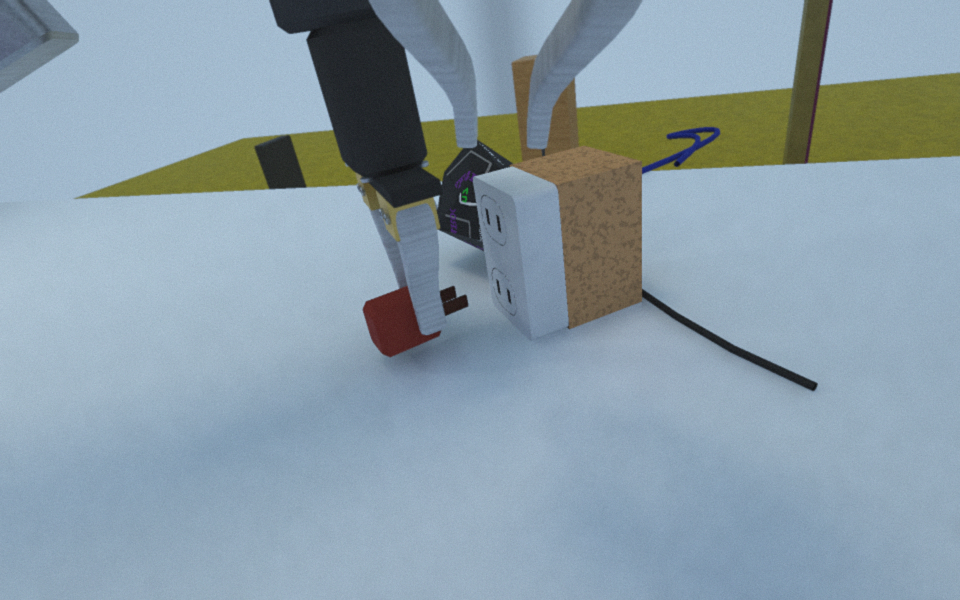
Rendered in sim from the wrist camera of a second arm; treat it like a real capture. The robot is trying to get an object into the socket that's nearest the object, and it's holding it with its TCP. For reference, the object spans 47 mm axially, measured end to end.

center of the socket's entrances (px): [503, 291]
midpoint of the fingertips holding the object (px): [425, 317]
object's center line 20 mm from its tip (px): [425, 310]
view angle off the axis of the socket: 71°
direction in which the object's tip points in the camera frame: [0.85, -0.35, 0.39]
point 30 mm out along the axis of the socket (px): [448, 310]
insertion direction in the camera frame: [0.90, -0.31, 0.30]
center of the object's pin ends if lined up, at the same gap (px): [465, 304]
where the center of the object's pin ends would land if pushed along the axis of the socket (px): [499, 282]
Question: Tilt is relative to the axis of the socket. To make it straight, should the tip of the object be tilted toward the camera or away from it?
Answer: The tip should be tilted 6° toward the camera.
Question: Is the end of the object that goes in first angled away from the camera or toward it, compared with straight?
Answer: away
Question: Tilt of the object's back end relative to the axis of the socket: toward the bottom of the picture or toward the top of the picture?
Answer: down
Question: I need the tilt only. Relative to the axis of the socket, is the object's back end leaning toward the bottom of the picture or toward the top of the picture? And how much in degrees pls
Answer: 3° down
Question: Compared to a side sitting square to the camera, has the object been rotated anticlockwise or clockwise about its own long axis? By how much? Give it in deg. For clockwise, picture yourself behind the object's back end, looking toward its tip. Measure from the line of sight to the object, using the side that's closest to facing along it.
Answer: 30° clockwise
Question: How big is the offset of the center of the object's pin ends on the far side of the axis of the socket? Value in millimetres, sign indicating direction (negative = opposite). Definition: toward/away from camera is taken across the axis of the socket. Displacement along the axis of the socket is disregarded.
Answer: 1.2
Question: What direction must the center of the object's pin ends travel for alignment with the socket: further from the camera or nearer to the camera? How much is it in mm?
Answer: 1.2 mm nearer
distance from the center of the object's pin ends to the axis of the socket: 5.0 mm
